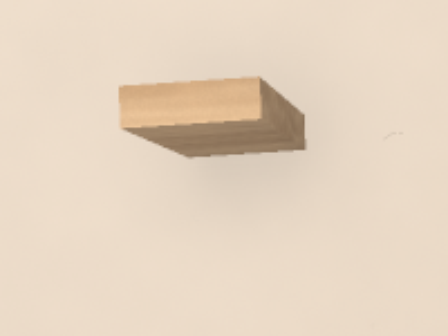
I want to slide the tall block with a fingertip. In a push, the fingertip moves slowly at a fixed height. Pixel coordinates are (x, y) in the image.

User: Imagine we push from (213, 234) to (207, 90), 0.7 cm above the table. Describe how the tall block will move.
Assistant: It slides, and turns clockwise by about 55° (seen from above).
